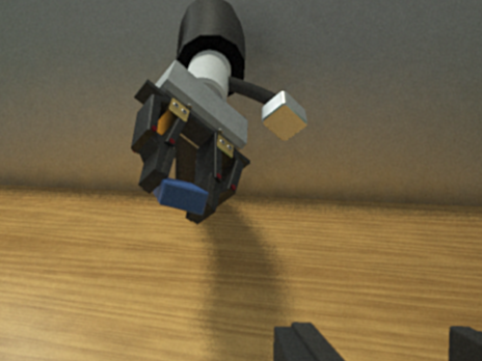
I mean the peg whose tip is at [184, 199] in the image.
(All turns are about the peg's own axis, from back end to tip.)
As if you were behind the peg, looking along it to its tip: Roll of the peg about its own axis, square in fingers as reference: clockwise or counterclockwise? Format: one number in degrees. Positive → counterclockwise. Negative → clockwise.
-20
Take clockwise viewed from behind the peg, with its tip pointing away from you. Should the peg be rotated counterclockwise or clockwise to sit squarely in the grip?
counterclockwise
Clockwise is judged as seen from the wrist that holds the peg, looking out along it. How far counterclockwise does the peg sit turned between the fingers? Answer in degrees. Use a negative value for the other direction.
-20
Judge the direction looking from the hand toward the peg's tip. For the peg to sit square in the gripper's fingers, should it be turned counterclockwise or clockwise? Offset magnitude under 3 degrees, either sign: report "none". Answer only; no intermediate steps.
counterclockwise
